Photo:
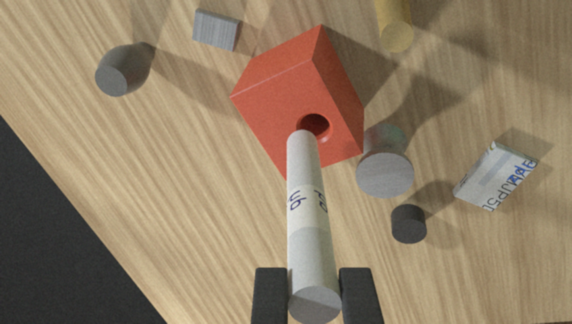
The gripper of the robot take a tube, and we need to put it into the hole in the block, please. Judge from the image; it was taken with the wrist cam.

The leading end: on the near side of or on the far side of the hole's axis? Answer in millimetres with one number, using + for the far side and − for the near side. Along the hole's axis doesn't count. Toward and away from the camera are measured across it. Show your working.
Leading end at (301, 143), hole at (314, 128)
Gap along the axis ≈ 13.3 mm
Pushed straight in, it lands at (305, 129)
Its miss has a component of 2.9 px to the far side
Scale that way ≈ 1.61 px/mm
Offset = 2.9 / 1.61 = 1.8 mm
Answer: 1.8
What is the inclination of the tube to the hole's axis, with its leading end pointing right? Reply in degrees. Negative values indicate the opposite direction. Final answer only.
-7
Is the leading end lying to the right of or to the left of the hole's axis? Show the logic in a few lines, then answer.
Leading end at (301, 143), hole at (314, 128)
Gap along the axis ≈ 13.3 mm
Pushed straight in, it lands at (305, 129)
Its miss has a component of 8.9 px left
Scale that way ≈ 1.89 px/mm
Offset = 8.9 / 1.89 = 4.7 mm
Answer: left
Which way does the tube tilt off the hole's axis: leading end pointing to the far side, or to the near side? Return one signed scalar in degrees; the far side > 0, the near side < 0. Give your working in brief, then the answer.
If it were straight, the tube would be seen about 34° from end-on
It's seen about 25° from end-on
Its rear end leans 34 - 25 = 9° to the near side, so its leading end points to the far side
Answer: 9
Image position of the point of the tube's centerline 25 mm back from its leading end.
(303, 166)
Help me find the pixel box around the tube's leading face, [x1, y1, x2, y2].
[288, 130, 315, 155]
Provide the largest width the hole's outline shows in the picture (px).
31
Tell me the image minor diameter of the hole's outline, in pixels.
26
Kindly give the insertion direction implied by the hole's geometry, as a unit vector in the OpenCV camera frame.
[0.15, -0.58, 0.80]
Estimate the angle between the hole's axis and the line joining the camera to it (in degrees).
32
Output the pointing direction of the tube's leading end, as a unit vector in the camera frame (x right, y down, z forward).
[0.00, -0.46, 0.89]
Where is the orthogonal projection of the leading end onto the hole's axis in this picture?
(311, 142)
